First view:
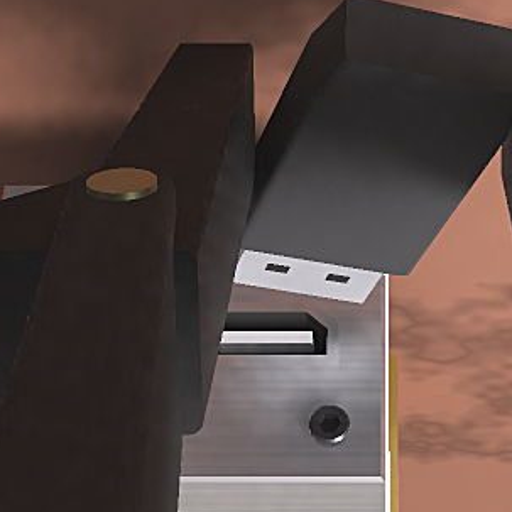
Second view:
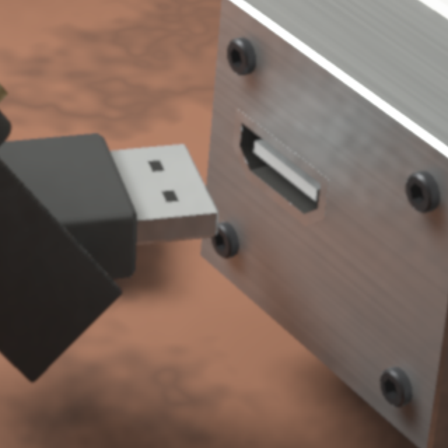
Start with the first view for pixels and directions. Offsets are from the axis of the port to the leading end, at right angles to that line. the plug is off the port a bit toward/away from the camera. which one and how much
away, 3 mm
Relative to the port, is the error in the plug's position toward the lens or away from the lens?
Away from the lens
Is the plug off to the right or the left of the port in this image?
The right
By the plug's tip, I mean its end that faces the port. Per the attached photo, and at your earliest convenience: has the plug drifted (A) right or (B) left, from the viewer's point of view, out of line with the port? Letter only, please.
A
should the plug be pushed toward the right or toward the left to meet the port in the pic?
toward the left
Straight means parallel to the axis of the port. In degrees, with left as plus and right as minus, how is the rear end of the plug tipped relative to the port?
-19°
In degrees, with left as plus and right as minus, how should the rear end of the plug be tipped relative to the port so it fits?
+19°
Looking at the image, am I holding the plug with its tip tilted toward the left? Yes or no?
Yes
